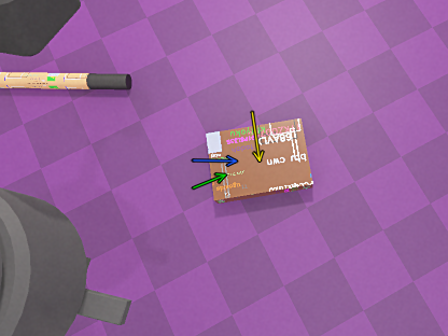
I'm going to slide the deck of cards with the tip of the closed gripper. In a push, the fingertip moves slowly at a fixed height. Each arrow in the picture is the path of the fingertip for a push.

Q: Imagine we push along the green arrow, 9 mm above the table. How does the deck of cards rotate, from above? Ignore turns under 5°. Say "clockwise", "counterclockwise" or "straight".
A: straight
